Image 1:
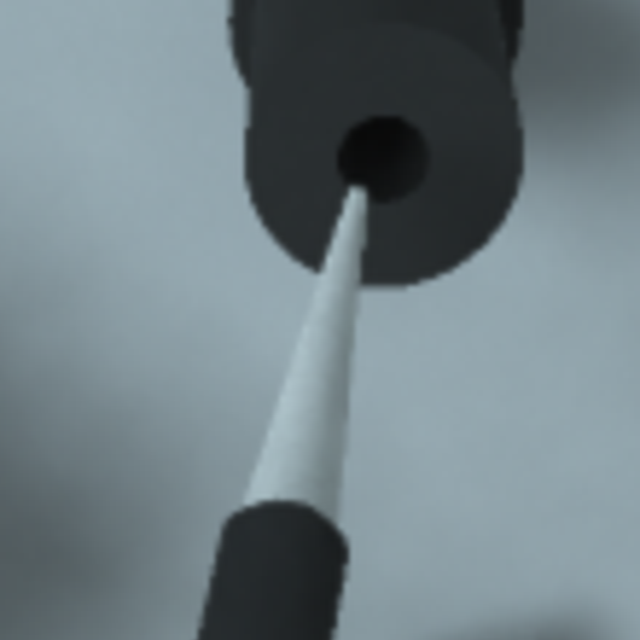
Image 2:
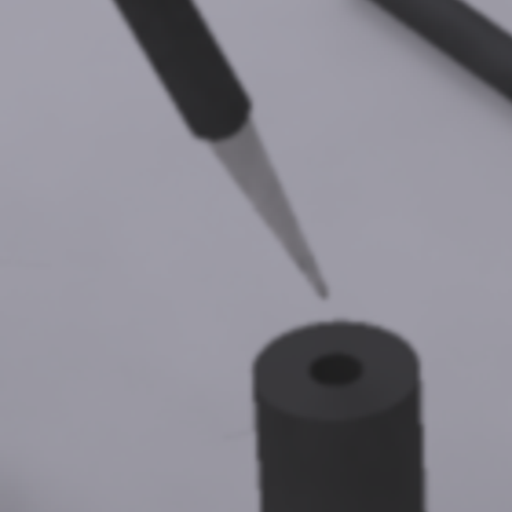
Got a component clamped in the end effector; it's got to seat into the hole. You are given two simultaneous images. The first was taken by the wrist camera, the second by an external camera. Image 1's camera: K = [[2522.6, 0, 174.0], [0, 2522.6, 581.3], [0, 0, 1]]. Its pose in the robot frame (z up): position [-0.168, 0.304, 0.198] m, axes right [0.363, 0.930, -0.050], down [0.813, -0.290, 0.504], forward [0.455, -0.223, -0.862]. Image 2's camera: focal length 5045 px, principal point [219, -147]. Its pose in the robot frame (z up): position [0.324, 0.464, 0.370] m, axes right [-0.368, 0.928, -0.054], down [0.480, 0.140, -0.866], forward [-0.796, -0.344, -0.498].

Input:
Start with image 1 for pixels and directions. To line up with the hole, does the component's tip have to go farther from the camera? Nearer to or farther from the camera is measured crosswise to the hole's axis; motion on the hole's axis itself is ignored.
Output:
Yes
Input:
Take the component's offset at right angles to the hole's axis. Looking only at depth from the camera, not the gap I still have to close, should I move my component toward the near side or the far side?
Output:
Toward the far side.
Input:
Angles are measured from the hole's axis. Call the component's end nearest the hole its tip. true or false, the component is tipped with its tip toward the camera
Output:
true
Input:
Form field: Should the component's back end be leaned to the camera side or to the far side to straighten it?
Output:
The back end should be leaned 20° to the camera side.
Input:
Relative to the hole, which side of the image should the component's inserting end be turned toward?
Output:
Left
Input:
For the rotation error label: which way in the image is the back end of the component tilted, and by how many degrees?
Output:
Left, 10°
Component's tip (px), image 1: [357, 195]
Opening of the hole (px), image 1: [383, 159]
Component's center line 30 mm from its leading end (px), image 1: [285, 543]
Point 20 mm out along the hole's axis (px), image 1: [390, 276]
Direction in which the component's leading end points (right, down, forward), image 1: [0.18, -0.77, 0.61]
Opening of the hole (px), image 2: [336, 369]
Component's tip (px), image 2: [325, 295]
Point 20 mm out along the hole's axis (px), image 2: [328, 223]
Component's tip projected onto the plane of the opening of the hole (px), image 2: [328, 360]
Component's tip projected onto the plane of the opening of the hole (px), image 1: [355, 146]
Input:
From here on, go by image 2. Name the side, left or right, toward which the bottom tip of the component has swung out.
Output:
right
